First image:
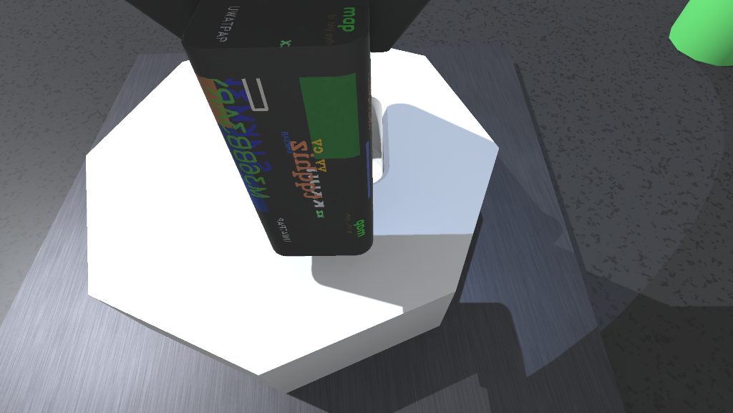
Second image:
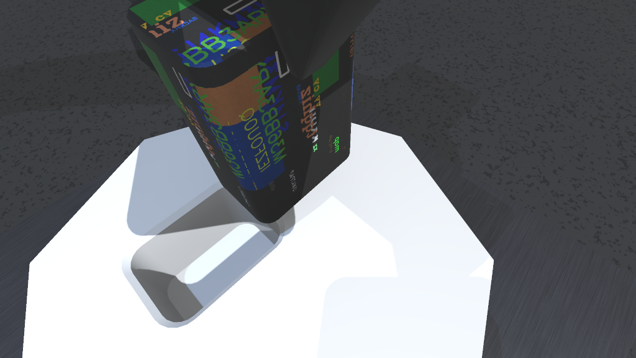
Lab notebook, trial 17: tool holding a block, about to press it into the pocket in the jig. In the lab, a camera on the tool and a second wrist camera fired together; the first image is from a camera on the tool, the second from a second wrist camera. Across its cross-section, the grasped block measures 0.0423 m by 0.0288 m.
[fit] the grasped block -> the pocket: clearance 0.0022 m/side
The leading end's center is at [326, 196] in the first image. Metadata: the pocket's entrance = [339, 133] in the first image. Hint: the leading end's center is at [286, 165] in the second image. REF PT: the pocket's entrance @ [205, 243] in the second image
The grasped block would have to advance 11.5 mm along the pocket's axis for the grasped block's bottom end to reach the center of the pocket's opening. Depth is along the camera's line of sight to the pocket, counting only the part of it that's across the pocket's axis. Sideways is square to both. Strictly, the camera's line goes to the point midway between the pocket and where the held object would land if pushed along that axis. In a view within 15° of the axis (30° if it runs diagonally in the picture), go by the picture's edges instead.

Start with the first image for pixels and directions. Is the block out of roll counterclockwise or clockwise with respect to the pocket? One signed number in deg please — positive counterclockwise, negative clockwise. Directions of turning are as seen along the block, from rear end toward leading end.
0

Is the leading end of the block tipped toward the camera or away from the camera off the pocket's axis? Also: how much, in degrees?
Toward, 3°

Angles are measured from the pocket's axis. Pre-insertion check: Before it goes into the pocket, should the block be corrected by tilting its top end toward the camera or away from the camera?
Its top end should be tilted 3° toward the camera.

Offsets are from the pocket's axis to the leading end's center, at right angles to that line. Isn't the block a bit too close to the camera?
Yes

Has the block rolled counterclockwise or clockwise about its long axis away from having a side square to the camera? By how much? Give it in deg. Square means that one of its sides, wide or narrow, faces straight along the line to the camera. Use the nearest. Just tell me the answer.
Clockwise, 12°

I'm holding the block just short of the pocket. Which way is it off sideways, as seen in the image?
Left.

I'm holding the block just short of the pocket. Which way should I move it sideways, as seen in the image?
Right.
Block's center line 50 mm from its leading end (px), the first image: [298, 43]
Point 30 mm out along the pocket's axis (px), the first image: [331, 66]
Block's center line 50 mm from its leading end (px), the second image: [256, 40]
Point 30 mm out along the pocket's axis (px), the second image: [173, 197]
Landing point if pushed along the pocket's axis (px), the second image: [288, 183]
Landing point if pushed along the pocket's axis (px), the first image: [330, 215]

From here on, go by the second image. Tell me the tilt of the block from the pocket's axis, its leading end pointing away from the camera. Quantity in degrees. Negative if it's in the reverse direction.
1
